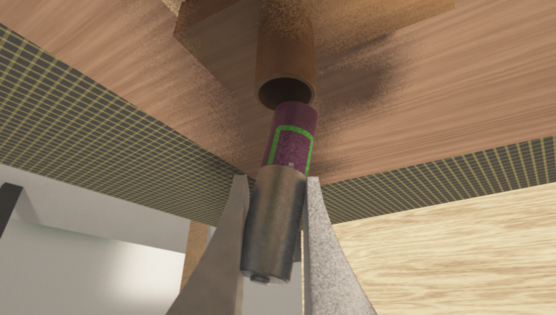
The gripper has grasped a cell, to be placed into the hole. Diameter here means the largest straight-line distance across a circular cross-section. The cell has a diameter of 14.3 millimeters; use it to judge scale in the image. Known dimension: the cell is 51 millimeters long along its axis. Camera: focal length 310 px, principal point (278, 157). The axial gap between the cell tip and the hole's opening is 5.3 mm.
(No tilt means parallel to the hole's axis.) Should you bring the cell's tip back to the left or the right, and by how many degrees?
The left, 10.5°
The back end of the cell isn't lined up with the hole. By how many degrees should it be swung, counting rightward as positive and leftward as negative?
+10.5°
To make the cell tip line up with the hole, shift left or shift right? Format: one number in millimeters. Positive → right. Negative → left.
-3.7
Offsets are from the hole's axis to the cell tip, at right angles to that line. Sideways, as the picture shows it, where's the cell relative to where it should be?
Too far right
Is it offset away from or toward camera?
Away
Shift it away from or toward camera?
Toward
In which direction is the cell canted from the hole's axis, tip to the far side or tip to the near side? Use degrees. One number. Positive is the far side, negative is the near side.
1.2
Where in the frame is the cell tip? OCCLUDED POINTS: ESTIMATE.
(296, 115)
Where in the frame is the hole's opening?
(284, 96)
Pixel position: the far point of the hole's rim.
(285, 112)
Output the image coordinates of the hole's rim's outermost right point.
(311, 95)
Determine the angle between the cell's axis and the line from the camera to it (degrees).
53.1
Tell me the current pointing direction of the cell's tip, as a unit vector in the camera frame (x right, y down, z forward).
[0.20, -0.85, 0.48]
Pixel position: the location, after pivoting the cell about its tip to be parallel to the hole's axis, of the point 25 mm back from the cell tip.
(297, 187)
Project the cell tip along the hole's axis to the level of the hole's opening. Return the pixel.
(296, 101)
